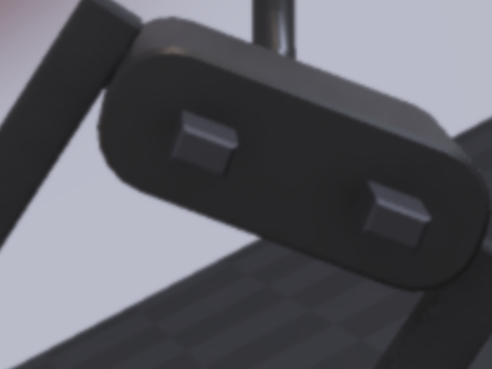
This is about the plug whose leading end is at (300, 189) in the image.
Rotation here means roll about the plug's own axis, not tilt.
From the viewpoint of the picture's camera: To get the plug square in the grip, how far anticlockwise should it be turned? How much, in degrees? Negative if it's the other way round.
-12
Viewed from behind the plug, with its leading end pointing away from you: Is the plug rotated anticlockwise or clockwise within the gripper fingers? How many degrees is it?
clockwise, 12°
